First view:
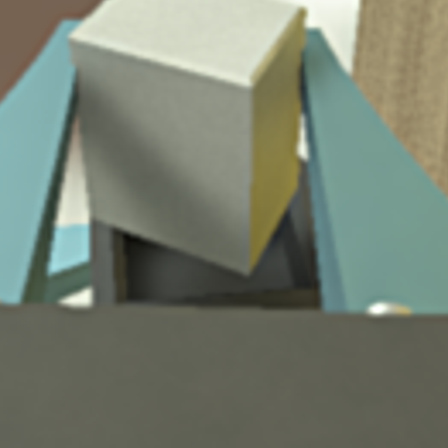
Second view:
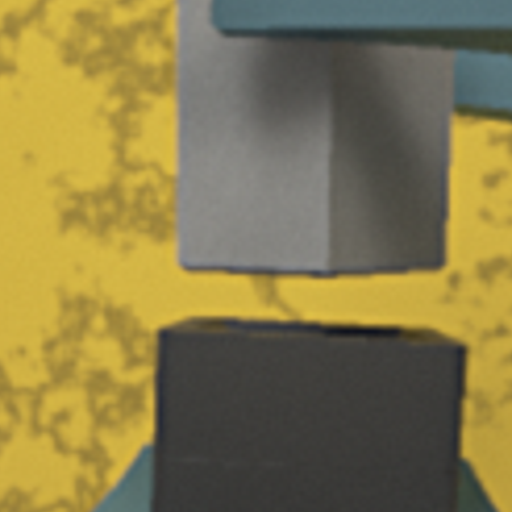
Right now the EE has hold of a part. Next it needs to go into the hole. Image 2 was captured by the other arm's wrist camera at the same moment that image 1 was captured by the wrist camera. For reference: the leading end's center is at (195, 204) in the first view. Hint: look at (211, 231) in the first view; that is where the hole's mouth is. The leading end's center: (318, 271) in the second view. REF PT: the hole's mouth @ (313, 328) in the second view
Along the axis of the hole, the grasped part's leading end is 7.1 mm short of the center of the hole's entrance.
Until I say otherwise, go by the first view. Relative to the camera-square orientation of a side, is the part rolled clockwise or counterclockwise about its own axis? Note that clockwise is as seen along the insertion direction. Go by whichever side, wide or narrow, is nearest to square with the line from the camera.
Clockwise
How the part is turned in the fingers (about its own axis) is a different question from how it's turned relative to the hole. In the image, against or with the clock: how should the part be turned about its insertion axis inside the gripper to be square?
against the clock
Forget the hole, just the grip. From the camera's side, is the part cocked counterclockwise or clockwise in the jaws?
clockwise
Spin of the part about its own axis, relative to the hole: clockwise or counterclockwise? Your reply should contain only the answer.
Clockwise
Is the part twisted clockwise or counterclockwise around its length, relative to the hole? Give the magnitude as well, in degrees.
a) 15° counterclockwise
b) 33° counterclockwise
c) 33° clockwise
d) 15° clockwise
c
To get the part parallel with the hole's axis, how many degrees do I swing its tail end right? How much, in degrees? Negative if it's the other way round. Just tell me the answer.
3
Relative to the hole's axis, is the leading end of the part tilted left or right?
Right
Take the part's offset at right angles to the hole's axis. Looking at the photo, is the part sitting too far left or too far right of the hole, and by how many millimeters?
Too far left, 2.9 mm
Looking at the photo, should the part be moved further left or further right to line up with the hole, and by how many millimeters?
Further right, 2.9 mm
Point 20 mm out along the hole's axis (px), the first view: (216, 143)
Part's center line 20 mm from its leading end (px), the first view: (192, 108)
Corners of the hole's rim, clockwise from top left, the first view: (119, 189), (283, 177), (312, 278), (127, 294)
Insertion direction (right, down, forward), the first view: [-0.03, 0.83, 0.55]
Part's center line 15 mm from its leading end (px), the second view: (320, 146)
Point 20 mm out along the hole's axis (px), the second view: (321, 166)
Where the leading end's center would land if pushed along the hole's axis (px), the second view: (315, 329)
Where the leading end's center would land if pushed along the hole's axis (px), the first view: (194, 234)
